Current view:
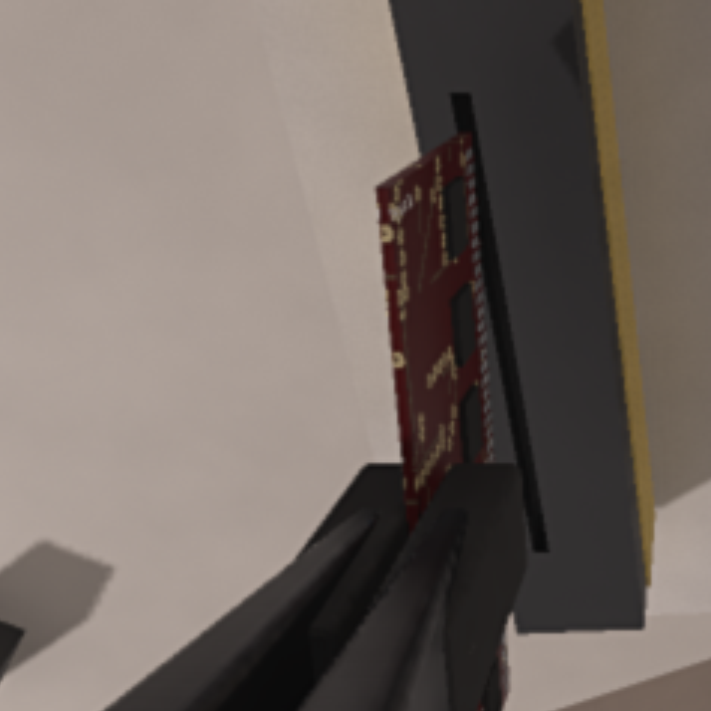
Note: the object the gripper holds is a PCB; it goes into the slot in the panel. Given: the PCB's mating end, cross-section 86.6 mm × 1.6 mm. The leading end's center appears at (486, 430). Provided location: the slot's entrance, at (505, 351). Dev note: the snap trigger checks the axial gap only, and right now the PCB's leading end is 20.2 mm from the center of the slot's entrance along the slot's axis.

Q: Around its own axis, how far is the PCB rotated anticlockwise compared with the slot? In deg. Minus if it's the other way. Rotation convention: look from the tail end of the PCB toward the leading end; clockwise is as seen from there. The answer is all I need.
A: -2
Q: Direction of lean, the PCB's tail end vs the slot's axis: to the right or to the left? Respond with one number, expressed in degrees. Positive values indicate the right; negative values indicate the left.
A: -6
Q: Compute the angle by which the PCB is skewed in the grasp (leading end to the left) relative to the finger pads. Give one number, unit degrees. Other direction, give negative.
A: 0
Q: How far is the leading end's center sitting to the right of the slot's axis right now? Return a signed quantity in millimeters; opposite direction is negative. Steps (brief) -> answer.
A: Leading end at (486, 430), slot at (505, 351)
Gap along the axis ≈ 20.2 mm
Pushed straight in, it lands at (508, 351)
Its miss has a component of 2.4 px to the right
Scale that way ≈ 6.37 px/mm
Offset = 2.4 / 6.37 = 0.4 mm
Final answer: 0.4
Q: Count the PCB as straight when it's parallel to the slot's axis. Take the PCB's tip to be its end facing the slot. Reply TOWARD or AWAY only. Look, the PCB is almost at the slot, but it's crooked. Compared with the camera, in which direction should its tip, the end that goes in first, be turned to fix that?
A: TOWARD
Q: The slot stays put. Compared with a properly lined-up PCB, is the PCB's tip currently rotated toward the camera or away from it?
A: The tip is rotated 14° away from the camera.
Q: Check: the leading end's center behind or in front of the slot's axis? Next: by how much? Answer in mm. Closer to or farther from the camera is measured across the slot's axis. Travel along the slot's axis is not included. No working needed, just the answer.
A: 0.1 mm in front
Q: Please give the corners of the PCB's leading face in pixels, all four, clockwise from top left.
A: (460, 147), (472, 147), (509, 675), (499, 675)
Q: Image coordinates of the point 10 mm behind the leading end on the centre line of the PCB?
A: (471, 459)
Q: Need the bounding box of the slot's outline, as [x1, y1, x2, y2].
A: [450, 97, 548, 549]
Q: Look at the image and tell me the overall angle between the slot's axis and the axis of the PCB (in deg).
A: 15
